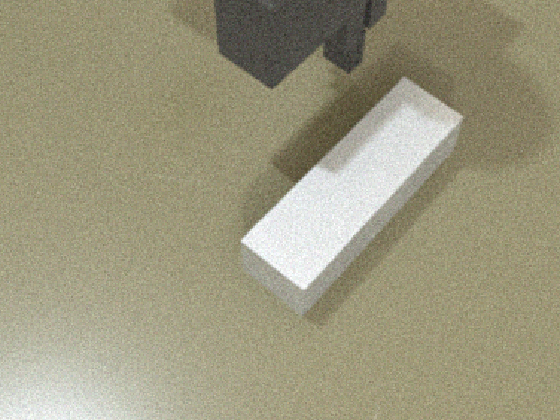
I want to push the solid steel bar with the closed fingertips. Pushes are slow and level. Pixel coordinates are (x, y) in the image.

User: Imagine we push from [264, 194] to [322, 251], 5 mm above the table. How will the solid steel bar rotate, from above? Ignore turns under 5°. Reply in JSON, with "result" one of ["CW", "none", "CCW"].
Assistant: {"result": "CCW"}
